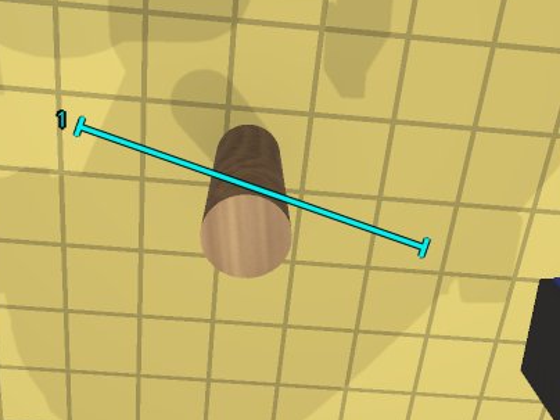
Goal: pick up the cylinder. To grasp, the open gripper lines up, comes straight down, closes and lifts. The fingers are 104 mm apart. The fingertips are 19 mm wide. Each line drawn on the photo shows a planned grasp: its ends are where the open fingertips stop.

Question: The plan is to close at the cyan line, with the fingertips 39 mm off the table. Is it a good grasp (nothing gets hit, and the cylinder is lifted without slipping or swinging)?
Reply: Yes.
